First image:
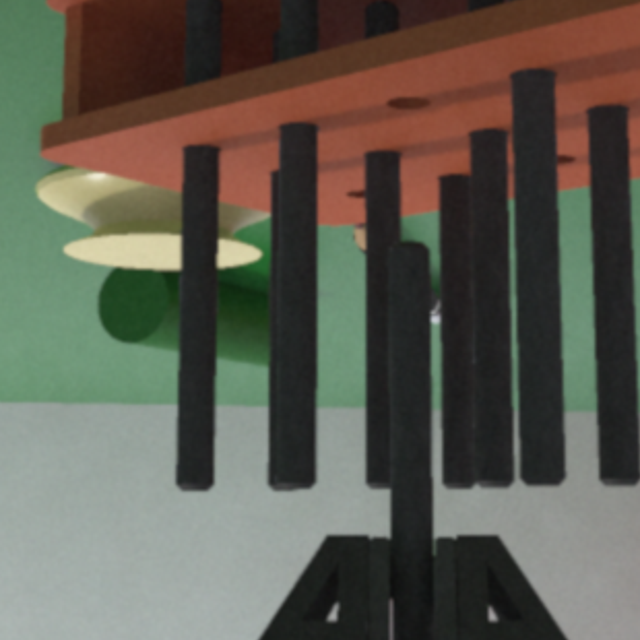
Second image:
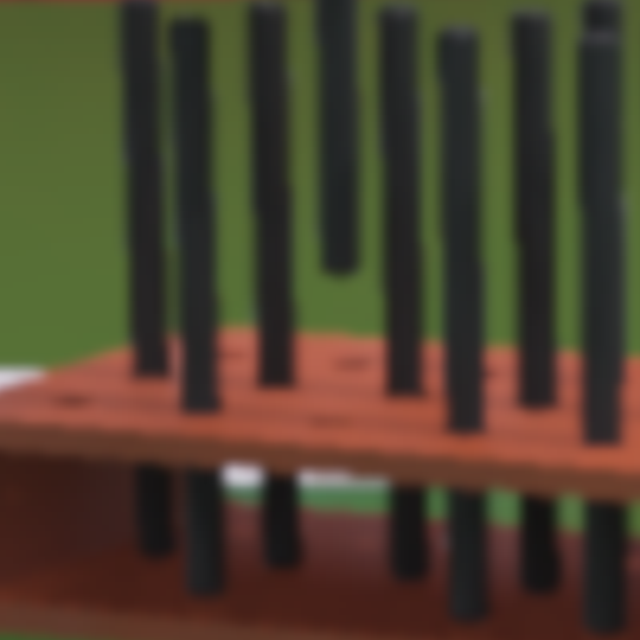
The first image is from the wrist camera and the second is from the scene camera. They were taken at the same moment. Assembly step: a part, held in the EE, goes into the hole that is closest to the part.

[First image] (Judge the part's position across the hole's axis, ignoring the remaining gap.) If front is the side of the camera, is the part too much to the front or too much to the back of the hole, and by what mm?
Too much to the back, 1 mm.
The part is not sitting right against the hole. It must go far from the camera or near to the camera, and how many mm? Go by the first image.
Near to the camera, by 1 mm.
